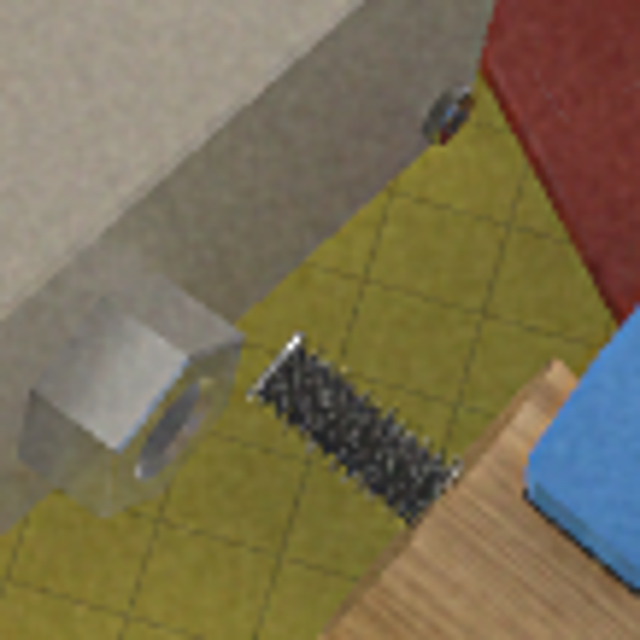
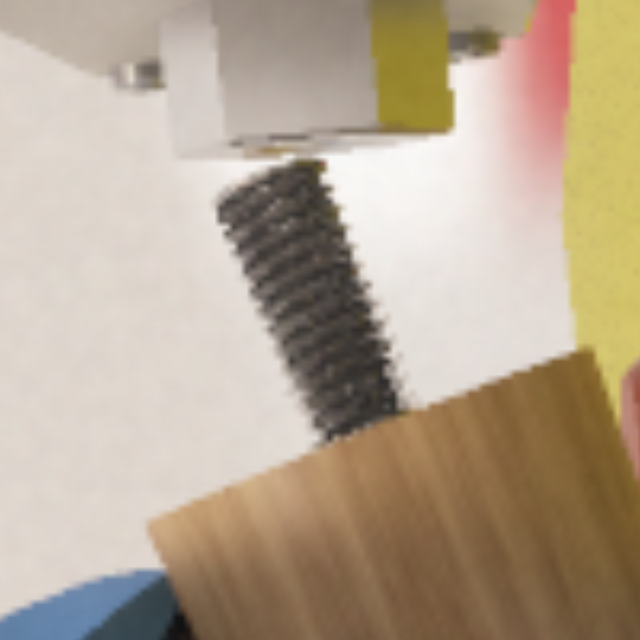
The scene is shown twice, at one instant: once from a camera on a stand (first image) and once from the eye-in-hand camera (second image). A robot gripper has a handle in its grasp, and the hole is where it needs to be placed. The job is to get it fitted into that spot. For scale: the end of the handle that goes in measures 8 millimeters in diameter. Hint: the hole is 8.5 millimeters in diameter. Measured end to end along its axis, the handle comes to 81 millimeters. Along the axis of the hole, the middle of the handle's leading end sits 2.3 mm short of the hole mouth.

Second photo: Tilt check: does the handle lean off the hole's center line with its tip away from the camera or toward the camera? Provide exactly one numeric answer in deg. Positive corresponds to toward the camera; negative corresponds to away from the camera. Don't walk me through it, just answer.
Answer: -8
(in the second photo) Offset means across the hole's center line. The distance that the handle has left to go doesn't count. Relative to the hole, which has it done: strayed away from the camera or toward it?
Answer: toward
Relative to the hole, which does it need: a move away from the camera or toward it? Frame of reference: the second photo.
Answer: away
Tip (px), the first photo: (270, 363)
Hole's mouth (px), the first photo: (175, 428)
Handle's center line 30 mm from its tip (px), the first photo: (559, 601)
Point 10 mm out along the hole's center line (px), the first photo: (272, 499)
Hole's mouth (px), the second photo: (315, 147)
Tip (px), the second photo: (266, 180)
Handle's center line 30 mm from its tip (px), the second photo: (442, 621)
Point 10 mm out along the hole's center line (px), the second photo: (330, 296)
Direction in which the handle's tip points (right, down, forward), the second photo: [-0.37, -0.93, -0.08]
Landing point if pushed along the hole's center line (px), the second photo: (262, 142)
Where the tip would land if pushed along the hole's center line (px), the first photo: (248, 348)
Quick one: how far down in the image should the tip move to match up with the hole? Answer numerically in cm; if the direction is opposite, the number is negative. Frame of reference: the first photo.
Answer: 0.90
